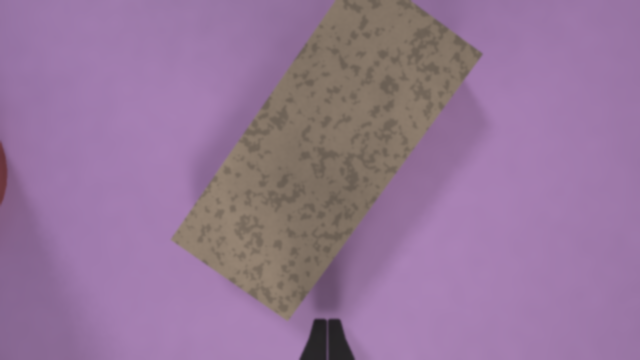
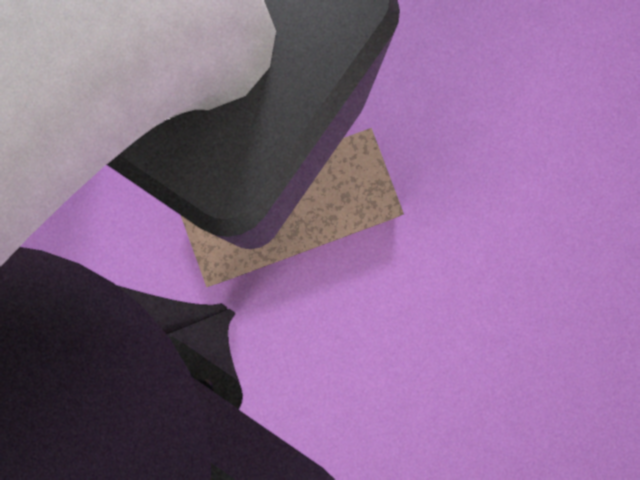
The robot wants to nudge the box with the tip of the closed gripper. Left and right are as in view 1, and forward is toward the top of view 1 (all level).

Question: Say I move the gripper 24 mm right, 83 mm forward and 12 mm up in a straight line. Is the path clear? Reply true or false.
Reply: false
